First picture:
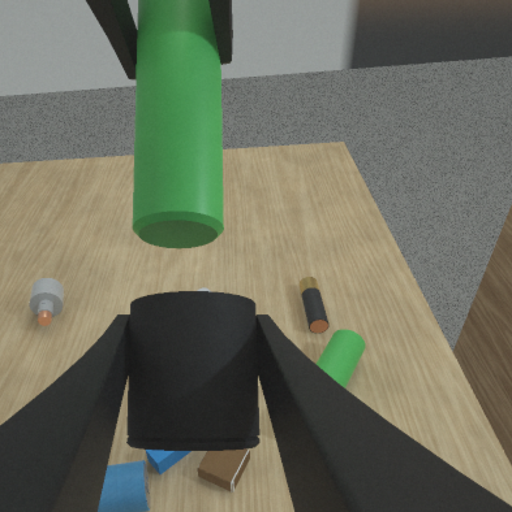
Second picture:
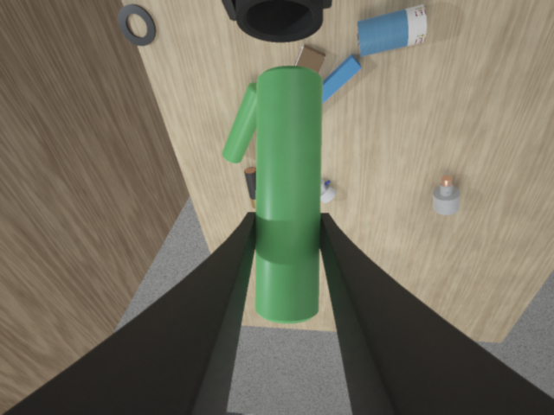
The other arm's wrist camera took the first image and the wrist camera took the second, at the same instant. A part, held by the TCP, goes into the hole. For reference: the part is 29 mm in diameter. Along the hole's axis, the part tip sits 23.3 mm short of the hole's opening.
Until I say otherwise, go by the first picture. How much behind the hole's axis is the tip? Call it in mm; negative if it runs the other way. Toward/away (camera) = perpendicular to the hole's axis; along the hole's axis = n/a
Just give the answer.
1.6
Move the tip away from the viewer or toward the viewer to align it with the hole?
toward
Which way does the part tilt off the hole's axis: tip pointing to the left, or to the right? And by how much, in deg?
0°
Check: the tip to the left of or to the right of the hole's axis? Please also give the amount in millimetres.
left, 4.6 mm
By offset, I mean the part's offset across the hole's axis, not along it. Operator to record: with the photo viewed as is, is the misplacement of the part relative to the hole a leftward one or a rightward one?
Leftward
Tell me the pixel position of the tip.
[178, 235]
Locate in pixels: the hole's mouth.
[192, 306]
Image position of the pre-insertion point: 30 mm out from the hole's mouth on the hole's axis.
[192, 213]
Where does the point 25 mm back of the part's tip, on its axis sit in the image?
[178, 163]
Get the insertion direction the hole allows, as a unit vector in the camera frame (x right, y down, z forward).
[0.00, 0.98, -0.21]
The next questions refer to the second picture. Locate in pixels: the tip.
[289, 76]
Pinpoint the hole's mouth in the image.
[279, 22]
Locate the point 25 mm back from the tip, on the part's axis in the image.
[289, 134]
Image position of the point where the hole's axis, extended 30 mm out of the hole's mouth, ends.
[278, 91]
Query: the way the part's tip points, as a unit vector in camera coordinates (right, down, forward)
[0.01, -1.00, -0.04]
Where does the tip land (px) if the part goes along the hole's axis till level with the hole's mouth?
[290, 22]
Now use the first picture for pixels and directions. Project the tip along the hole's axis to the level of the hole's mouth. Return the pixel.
[177, 307]
